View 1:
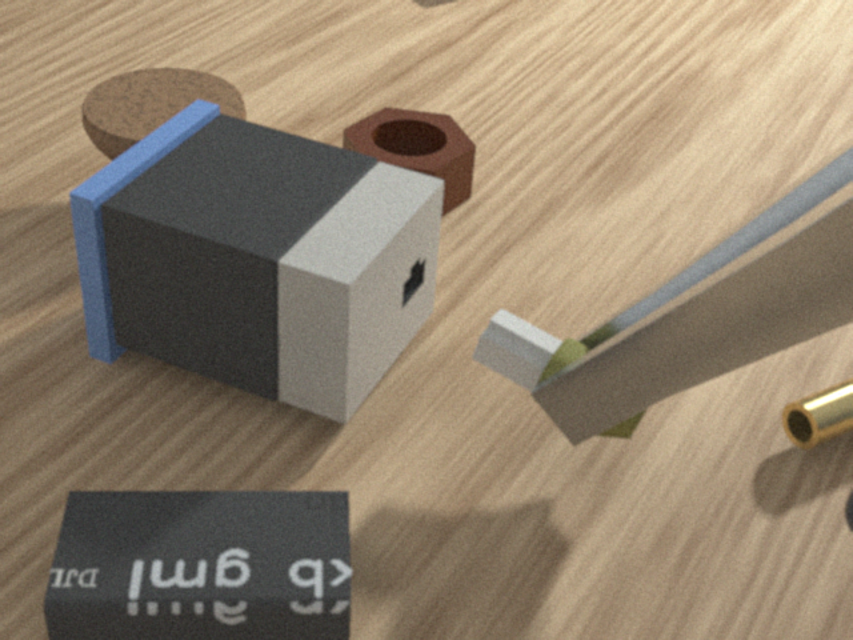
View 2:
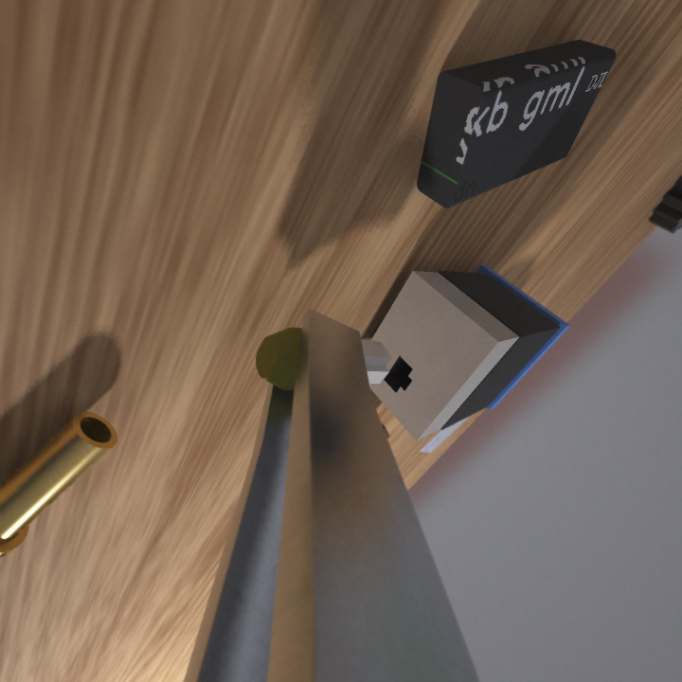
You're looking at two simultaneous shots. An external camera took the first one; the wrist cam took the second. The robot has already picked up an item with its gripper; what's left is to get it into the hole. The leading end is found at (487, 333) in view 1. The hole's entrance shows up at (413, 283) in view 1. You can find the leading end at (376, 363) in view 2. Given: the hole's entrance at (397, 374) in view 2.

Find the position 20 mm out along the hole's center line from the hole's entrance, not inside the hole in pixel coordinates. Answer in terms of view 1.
(496, 309)
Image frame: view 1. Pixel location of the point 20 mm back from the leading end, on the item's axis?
(571, 379)
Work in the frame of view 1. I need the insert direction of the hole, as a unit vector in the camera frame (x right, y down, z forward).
[-0.91, -0.30, 0.29]
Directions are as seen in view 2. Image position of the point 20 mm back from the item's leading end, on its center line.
(321, 360)
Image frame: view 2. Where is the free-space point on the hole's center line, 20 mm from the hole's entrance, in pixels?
(360, 384)
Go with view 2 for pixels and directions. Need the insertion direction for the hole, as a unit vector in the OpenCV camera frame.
[0.70, -0.10, 0.71]
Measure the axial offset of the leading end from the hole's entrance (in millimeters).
22.3 mm
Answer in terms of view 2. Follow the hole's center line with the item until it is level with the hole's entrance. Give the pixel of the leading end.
(418, 354)
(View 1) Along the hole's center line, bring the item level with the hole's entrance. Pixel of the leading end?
(392, 302)
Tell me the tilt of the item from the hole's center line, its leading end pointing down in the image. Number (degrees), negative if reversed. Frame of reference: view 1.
-11
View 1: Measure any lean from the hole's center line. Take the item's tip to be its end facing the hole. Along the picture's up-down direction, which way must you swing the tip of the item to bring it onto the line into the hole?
Downward
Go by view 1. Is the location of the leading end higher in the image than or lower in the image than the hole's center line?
Lower
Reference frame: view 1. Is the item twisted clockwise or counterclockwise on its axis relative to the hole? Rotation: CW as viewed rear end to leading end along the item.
Clockwise
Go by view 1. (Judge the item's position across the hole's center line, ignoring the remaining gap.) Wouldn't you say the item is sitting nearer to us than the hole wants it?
Yes
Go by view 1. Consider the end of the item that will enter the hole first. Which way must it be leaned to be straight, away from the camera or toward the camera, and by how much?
Away from the camera, 3°
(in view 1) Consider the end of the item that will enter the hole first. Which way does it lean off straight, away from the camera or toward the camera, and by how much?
Toward the camera, 3°
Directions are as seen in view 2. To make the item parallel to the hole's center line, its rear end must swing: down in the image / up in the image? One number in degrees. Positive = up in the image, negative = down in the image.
-11
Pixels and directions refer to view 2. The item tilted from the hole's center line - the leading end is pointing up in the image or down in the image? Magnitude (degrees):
Down, 11 degrees
